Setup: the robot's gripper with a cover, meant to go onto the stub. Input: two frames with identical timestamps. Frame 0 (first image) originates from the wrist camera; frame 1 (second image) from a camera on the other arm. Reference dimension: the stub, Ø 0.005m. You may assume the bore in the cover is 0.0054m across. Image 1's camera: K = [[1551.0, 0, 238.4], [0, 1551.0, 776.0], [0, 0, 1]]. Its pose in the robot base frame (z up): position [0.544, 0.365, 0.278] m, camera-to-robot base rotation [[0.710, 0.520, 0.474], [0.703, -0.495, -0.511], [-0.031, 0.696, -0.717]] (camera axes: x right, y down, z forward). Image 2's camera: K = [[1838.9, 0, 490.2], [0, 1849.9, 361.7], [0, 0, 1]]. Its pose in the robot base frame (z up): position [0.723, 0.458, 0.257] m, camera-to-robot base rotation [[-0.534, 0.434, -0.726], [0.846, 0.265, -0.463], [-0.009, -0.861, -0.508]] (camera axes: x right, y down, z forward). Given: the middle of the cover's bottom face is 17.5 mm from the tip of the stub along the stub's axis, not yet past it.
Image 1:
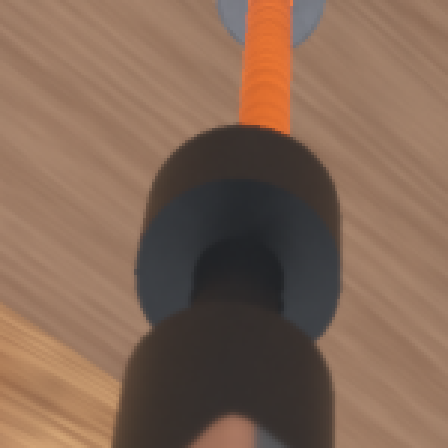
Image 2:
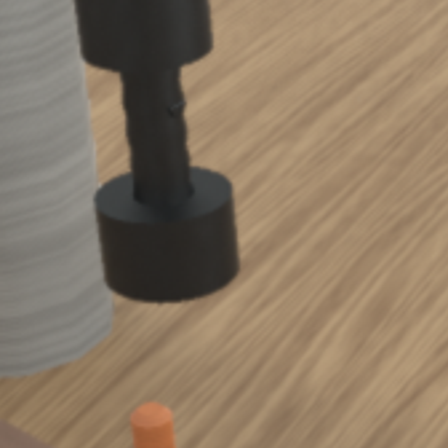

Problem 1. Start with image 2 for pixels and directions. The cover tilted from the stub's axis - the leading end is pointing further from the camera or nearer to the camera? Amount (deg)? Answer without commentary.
1° nearer
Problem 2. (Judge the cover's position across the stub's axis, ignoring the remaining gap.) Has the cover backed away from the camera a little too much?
Yes
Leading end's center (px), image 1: (243, 221)
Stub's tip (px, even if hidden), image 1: (260, 184)
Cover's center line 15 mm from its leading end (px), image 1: (235, 310)
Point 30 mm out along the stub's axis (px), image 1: (252, 347)
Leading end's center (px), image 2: (172, 273)
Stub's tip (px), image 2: (150, 408)
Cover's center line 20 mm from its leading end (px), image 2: (154, 114)
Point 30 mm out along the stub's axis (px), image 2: (123, 184)
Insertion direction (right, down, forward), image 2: [0.01, 0.86, 0.51]
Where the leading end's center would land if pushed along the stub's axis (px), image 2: (186, 400)
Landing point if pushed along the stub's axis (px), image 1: (249, 135)
